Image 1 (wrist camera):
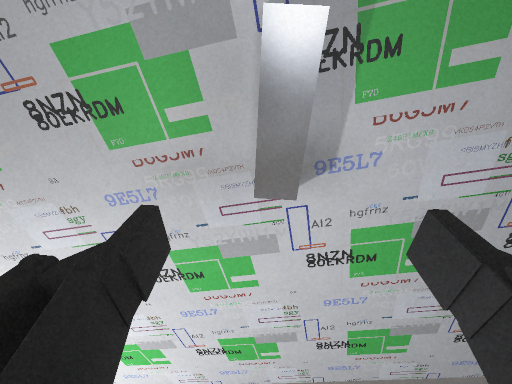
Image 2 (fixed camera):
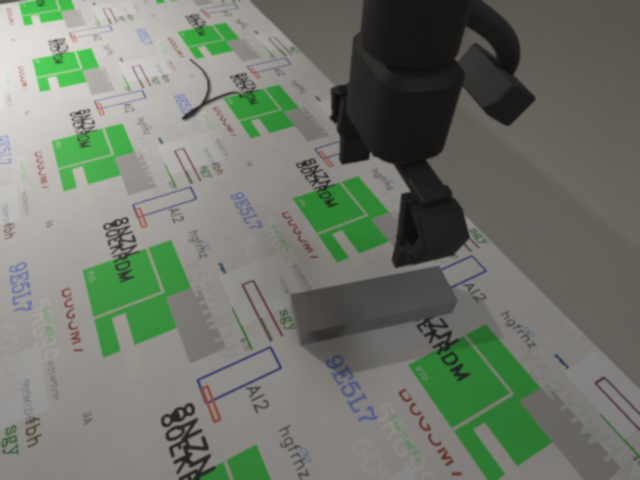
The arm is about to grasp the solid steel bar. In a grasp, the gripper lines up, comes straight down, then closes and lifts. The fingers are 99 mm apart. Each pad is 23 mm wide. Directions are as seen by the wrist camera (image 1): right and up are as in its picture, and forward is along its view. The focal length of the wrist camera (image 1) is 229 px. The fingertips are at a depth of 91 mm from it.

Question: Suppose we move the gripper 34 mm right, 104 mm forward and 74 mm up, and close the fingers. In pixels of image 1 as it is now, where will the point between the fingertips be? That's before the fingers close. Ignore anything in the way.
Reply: (310, 123)

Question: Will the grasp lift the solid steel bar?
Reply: Yes.

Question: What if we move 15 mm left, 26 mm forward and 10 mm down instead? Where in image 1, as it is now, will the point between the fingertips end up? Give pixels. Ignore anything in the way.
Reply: (250, 241)

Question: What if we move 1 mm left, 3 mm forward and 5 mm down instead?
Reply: (285, 241)

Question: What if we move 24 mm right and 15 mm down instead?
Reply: (349, 268)

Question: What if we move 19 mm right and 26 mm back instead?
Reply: (367, 246)

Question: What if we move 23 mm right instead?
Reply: (346, 230)

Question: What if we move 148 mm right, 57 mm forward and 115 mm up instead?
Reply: (504, 38)

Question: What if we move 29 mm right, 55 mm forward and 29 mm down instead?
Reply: (321, 260)
